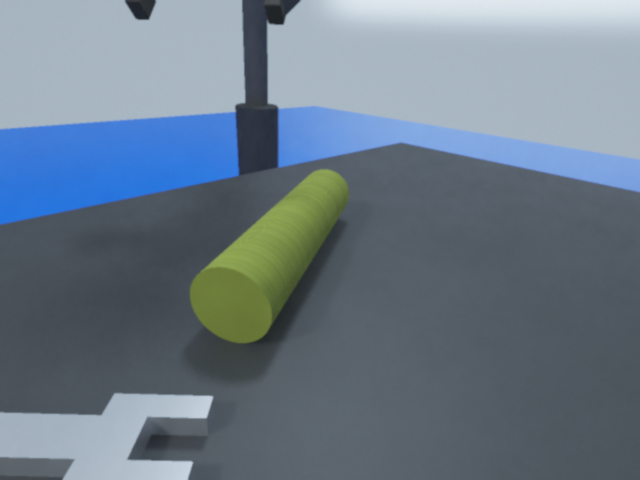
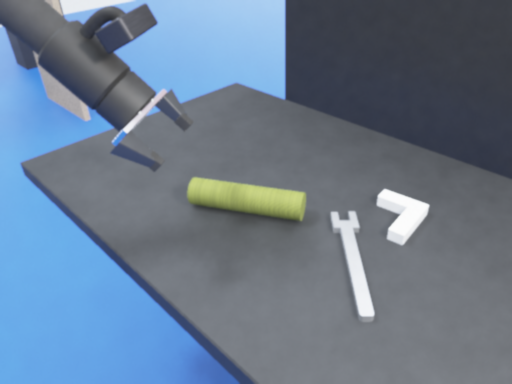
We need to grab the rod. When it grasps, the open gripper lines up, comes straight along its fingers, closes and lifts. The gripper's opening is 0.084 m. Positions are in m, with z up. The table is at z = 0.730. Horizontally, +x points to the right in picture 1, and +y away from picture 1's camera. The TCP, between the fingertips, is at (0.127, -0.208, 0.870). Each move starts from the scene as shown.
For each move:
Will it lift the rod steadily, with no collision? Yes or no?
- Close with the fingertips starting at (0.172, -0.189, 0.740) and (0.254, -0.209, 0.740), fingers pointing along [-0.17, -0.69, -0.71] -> No
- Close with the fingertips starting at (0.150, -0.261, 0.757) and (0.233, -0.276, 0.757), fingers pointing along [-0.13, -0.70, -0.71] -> Yes
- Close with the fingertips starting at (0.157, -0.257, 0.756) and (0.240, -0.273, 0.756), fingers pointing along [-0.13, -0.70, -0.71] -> Yes
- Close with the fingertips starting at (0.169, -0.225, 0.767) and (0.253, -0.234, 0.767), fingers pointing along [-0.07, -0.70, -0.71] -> No
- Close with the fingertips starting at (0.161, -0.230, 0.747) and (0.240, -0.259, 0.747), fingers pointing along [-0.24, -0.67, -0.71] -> Yes
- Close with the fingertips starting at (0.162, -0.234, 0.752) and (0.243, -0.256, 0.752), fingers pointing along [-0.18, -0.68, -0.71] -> Yes
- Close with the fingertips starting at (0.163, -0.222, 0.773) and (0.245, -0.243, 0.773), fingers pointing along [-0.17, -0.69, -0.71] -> No
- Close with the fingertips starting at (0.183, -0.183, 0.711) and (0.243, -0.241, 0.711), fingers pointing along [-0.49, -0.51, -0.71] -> No
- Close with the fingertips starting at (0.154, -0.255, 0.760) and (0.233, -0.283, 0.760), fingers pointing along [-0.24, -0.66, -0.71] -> Yes
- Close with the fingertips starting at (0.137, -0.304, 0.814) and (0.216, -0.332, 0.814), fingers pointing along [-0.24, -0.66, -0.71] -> No
